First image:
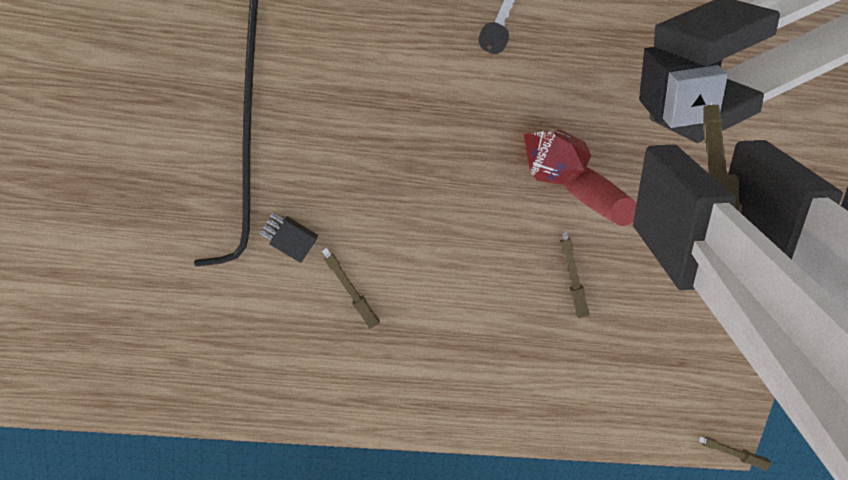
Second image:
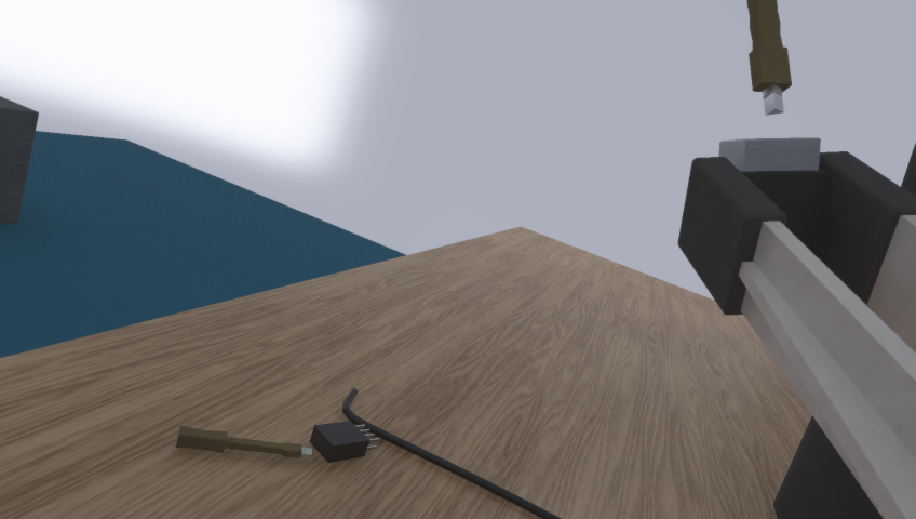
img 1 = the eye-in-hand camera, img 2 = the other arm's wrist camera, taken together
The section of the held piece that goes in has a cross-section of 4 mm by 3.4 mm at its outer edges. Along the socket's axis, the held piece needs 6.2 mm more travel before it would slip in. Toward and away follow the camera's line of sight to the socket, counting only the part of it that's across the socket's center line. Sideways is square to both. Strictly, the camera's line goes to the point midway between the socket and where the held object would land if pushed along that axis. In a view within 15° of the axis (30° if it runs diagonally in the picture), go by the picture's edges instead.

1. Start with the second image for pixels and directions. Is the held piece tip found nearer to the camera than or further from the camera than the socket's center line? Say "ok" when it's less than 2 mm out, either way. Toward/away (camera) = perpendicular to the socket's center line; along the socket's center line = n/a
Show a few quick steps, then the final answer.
The second image: tip at (774, 112), socket at (767, 139)
The first image: tip at (710, 107), socket at (699, 101)
Let g be the gap along the axis, d the offset away from the second image's camera, and s the offset to the right in the second image
s ≈ 1.2 mm
In the second image it looks 6.2 mm out along the axis: 1.0 g - 0.02 d = 6.2
In the first image it looks 3.5 mm out along the axis: 0.61 g - 0.73 d - 0.31 s = 3.5
Solving: g = 6.2 mm, d = -0.1 mm
=> ok

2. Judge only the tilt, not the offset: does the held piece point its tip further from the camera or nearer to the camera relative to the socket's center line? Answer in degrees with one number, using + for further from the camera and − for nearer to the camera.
-20

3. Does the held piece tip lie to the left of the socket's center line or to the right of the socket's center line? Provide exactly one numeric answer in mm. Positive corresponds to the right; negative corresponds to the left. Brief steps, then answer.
Tip at (774, 112), socket at (767, 139)
Gap along the axis ≈ 6.2 mm
Pushed straight in, it lands at (773, 139)
Its miss has a component of 5.7 px to the right
Scale that way ≈ 4.74 px/mm
Offset = 5.7 / 4.74 = 1.2 mm
=> 1.2

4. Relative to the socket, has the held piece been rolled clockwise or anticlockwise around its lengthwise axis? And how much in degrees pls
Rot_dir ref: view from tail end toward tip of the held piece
9° anticlockwise

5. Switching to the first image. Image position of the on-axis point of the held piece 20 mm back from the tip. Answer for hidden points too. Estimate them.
(713, 139)

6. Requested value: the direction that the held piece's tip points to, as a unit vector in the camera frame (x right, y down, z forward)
[0.30, -0.62, 0.72]

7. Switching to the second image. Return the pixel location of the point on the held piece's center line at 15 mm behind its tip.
(768, 53)

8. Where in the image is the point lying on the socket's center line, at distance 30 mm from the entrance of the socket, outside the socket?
(775, 5)

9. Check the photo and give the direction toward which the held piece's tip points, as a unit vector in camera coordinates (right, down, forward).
[0.00, 0.98, -0.22]

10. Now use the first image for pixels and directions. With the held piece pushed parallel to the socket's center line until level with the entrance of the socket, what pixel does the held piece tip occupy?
(701, 98)
